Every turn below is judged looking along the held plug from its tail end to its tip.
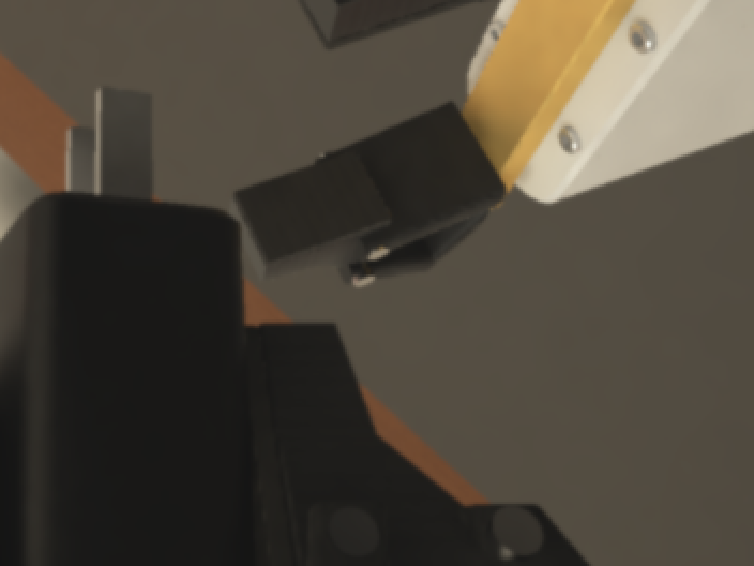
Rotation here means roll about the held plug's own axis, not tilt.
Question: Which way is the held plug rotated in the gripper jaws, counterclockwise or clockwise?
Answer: Clockwise
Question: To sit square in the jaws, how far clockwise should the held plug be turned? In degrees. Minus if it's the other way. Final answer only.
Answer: -13.8
